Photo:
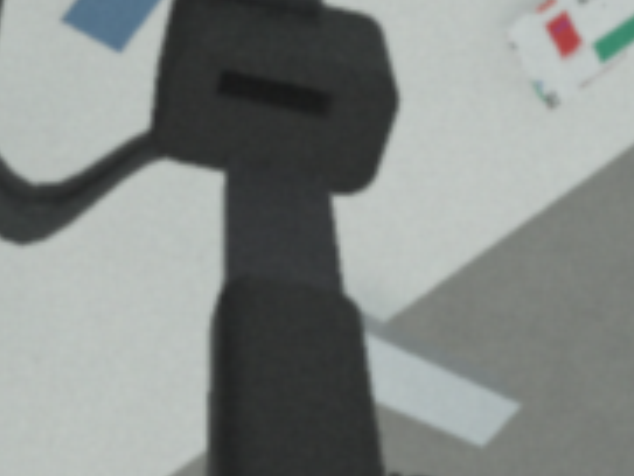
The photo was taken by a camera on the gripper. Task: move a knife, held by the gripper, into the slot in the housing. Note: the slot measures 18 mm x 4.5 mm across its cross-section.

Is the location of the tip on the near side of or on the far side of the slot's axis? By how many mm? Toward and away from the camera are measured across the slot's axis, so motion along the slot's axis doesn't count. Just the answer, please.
3.1 mm to the far side

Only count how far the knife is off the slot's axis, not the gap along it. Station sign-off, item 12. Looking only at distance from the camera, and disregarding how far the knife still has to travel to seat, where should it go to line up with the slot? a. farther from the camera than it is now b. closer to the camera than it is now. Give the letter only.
b

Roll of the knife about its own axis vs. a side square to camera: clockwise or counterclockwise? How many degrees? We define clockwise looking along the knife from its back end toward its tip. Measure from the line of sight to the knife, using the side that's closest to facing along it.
17° clockwise
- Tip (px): [276, 170]
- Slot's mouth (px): [273, 95]
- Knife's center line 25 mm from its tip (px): [281, 260]
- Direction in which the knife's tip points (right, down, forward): [-0.03, -0.45, 0.89]
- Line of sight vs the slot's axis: 26°
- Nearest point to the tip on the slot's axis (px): [277, 151]
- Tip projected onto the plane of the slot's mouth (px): [272, 112]
